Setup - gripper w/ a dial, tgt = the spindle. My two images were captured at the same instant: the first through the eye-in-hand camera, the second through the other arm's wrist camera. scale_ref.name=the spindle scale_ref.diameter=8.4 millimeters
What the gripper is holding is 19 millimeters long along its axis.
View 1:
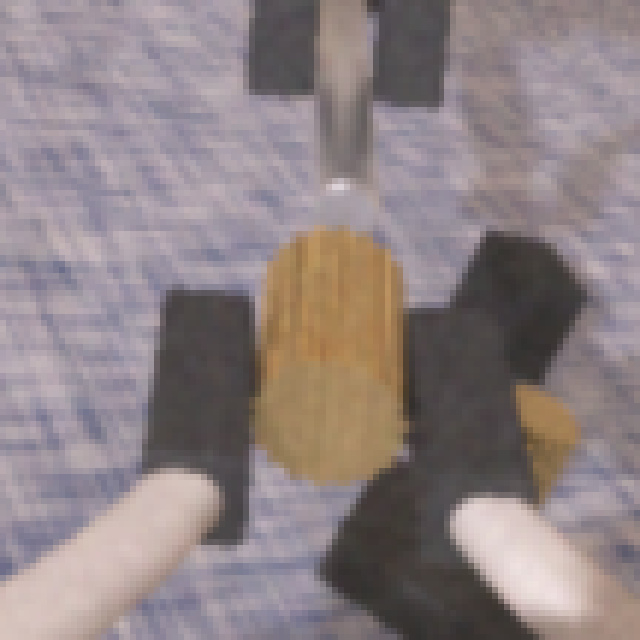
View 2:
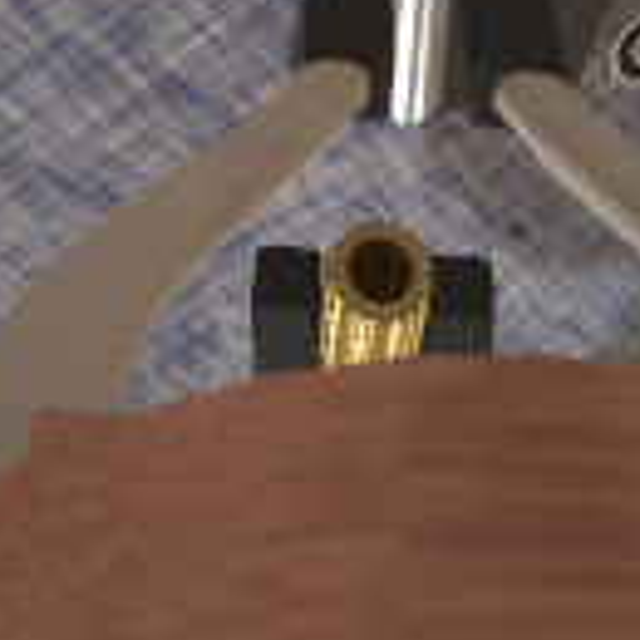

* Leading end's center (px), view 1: (335, 284)
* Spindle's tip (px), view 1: (346, 215)
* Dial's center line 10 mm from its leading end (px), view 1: (331, 353)
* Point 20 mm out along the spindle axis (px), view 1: (349, 319)
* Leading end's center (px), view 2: (380, 270)
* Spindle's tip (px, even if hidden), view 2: (407, 97)
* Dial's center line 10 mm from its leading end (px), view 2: (373, 312)
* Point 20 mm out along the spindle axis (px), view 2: (397, 202)
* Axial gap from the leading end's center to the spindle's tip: 24.2 mm
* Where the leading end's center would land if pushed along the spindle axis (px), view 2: (390, 142)
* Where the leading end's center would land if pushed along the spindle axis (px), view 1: (332, 162)
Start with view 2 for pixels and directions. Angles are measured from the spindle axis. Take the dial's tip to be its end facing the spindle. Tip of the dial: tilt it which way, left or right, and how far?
3° to the left
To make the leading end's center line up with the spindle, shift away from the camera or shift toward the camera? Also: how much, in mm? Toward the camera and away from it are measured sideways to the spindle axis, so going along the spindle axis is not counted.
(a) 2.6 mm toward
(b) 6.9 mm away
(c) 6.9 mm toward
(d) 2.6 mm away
b
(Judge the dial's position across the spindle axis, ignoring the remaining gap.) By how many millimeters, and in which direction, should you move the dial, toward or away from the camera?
6.9 mm away from the camera
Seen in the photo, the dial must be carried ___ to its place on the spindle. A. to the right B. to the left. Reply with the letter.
A
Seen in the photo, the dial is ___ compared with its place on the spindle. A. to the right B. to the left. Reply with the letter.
B
